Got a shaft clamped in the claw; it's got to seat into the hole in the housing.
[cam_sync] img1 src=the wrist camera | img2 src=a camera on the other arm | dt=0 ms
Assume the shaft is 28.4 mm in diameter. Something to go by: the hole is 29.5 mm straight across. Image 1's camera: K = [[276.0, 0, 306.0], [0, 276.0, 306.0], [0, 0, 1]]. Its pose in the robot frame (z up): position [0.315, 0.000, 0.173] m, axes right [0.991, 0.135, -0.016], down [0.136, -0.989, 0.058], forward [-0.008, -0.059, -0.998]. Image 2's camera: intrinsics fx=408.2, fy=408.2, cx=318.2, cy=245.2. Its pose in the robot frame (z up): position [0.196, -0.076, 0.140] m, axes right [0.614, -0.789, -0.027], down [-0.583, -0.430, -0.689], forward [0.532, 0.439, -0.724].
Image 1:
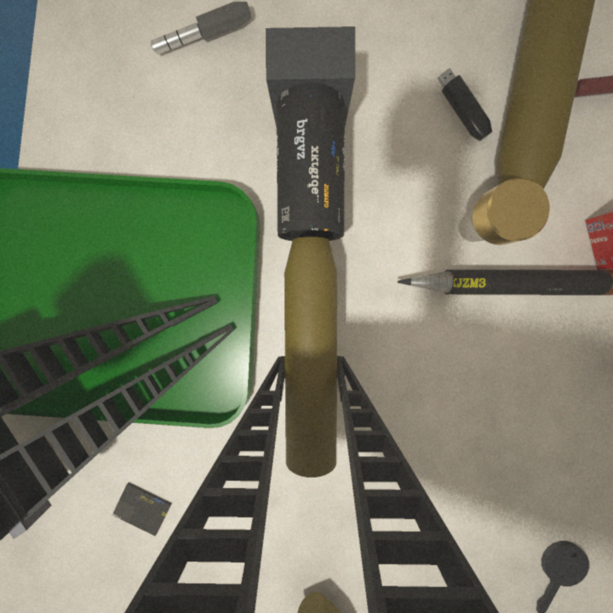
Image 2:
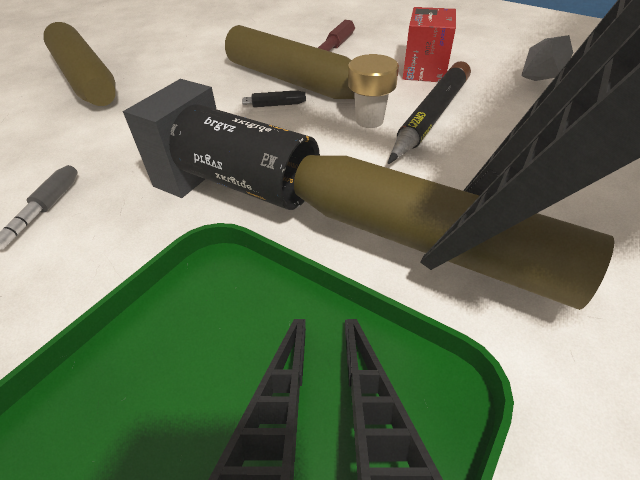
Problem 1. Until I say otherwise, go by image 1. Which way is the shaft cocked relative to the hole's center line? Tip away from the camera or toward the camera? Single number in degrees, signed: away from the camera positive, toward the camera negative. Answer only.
0

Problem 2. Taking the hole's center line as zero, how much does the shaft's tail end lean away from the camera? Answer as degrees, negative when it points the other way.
0
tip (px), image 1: [310, 240]
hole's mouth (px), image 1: [310, 236]
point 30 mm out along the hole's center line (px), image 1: [310, 293]
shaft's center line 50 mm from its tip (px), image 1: [310, 334]
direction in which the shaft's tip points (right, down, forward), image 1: [0.00, -1.00, -0.06]
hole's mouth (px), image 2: [301, 174]
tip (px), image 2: [305, 175]
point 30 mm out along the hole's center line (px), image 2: [359, 193]
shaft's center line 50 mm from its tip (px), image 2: [406, 210]
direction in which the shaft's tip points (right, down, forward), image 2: [-0.87, -0.35, 0.36]
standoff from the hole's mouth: 2 mm
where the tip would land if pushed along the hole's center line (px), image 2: [301, 174]
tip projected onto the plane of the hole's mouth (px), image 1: [310, 236]
